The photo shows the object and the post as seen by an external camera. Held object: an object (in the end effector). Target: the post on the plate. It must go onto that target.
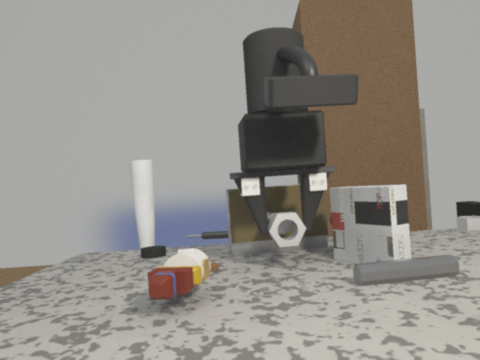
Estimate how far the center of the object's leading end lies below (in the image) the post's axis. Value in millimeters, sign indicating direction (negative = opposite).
2.2
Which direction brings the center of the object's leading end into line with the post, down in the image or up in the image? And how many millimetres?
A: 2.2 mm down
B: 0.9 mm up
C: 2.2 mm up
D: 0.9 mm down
C
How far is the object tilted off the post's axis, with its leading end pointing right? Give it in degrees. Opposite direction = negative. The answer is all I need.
0
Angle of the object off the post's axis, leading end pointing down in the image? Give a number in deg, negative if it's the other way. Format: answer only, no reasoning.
1
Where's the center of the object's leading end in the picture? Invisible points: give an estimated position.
(284, 228)
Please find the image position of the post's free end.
(282, 225)
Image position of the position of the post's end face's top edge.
(282, 216)
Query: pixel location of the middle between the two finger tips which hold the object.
(285, 233)
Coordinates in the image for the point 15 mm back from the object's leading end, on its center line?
(287, 229)
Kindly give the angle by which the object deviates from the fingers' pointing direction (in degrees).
89°
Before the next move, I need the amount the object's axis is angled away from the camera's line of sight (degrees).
14°
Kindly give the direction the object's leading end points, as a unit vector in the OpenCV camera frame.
[-0.12, 0.02, 0.99]
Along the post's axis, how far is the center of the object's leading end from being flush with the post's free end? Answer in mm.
Unclear from nearly end-on: about 0 to 28 mm. A look from the side would help.
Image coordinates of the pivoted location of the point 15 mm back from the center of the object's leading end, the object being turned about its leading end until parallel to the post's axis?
(287, 229)
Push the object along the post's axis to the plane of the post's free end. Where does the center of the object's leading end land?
(282, 227)
